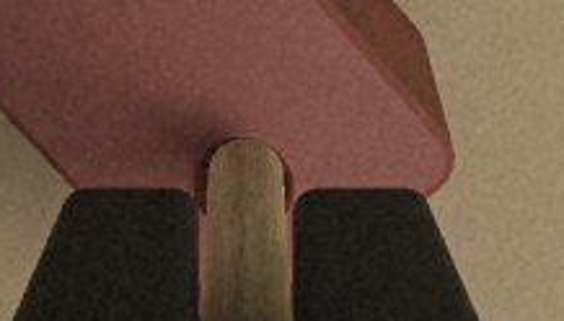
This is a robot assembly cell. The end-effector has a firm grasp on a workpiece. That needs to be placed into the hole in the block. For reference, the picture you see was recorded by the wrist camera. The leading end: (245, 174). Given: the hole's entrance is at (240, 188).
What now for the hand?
Shift the workpiece 3.3 mm away from the camera. Then guide it straight in.

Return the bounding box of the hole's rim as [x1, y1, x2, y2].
[193, 142, 288, 233]

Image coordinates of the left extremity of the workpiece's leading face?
(208, 174)

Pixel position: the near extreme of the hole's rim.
(240, 142)

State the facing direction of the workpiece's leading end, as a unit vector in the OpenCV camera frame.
[0.00, -0.35, 0.94]

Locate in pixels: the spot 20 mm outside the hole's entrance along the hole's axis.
(240, 263)

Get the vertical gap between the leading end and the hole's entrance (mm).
6.6 mm

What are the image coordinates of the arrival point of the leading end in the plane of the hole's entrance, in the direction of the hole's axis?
(245, 152)

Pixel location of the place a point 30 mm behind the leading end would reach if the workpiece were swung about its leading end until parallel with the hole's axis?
(245, 295)
